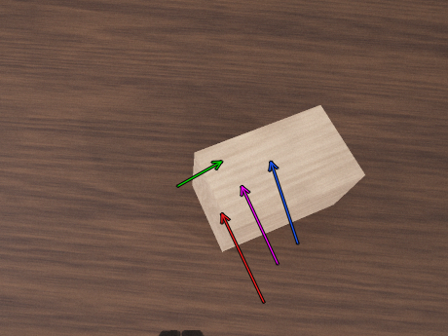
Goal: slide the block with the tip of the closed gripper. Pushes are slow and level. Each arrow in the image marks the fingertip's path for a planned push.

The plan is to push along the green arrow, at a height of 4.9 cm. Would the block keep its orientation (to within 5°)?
No
